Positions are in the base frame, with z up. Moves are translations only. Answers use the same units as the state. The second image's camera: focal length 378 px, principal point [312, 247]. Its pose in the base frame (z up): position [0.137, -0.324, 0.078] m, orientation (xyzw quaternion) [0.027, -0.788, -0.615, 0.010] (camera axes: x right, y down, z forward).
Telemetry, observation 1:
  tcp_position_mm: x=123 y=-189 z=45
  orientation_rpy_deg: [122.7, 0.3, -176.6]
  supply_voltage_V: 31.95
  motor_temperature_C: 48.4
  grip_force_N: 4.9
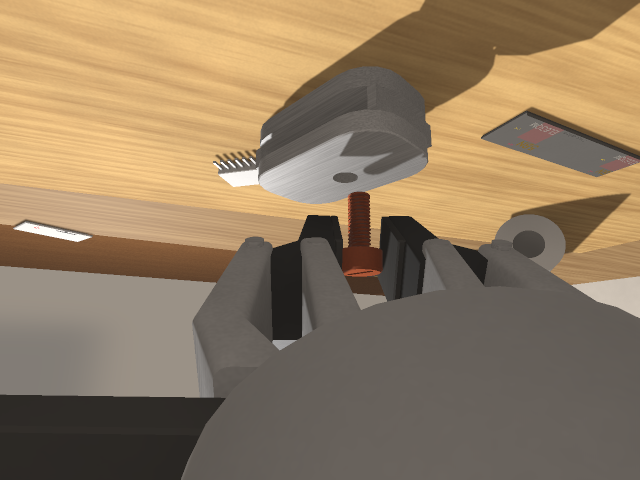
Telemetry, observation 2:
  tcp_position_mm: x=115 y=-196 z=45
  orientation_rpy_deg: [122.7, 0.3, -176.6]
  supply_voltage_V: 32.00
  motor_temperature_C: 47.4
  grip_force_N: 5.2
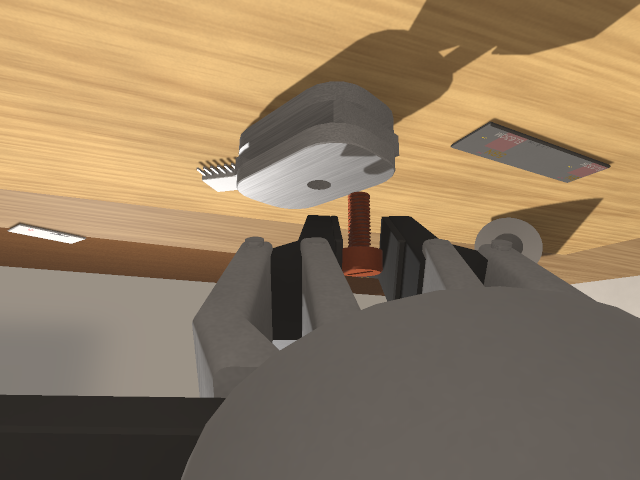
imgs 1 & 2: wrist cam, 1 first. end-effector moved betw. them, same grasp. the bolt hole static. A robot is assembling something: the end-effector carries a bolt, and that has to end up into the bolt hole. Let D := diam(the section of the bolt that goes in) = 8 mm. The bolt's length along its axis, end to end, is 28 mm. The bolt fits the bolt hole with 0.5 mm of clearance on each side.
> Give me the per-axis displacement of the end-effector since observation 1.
x=-8 y=-7 z=0
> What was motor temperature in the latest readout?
47.4 C
